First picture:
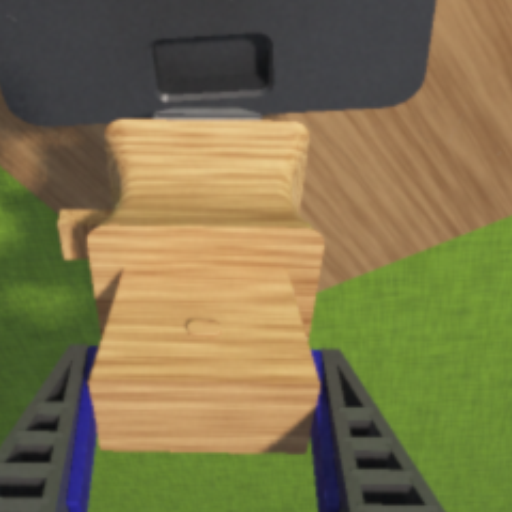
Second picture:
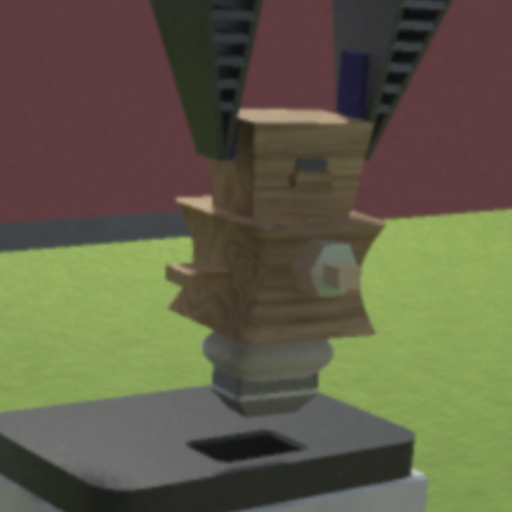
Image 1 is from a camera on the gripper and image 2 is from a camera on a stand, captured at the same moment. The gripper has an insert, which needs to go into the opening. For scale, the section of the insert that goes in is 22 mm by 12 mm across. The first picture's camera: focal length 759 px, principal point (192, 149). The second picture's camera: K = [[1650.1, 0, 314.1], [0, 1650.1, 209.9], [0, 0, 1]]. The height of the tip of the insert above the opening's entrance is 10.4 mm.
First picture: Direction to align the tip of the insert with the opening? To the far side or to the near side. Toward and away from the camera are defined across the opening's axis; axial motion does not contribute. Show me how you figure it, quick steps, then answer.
The first picture: tip at (206, 121), opening at (211, 68)
The second picture: tip at (262, 410), opening at (246, 445)
Let g be the gap along the axis, d the offset away from the first picture's camera, and s the offset to the right in the first picture
s ≈ -0.9 mm
In the first picture it looks 11.2 mm out along the axis: 0.59 g + 0.81 d = 11.2
In the second picture it looks 8.2 mm out along the axis: 0.95 g - 0.25 d + 0.17 s = 8.2
Solving: g = 10.4 mm, d = 6.2 mm
Final answer: near side
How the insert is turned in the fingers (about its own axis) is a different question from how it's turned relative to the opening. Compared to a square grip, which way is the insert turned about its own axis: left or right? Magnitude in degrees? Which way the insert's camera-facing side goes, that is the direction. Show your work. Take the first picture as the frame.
Across its tip, its midline runs from (173, 121) to (240, 122)
Square in the fingers, that would run from (173, 121) to (240, 122)
So it's rolled about 0°
Final answer: 0°
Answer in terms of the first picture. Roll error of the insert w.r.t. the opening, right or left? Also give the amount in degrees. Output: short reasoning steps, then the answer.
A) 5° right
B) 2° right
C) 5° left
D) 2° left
Across its tip, its midline runs from (173, 121) to (240, 122)
Matched to the opening, that would run from (173, 123) to (240, 119)
So it's rolled about 5° right
Final answer: A
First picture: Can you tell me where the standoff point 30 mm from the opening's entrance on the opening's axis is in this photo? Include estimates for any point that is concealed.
(211, 163)
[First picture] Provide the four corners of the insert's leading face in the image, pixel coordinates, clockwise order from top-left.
(172, 107), (241, 107), (239, 136), (173, 135)
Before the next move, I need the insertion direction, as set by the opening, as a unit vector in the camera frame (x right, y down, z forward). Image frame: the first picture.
[0.02, -0.67, 0.74]
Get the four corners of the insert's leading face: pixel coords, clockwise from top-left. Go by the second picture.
(227, 408), (278, 402), (297, 412), (245, 417)
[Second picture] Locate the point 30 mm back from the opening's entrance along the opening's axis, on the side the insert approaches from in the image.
(258, 319)
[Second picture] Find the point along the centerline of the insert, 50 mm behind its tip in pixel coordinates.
(282, 192)
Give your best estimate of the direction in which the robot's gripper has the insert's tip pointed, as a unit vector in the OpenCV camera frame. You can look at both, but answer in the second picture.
[-0.09, 0.98, 0.16]
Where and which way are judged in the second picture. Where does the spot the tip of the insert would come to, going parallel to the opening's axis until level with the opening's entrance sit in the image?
(258, 454)
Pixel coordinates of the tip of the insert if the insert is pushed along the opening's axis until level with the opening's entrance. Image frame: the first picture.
(207, 91)
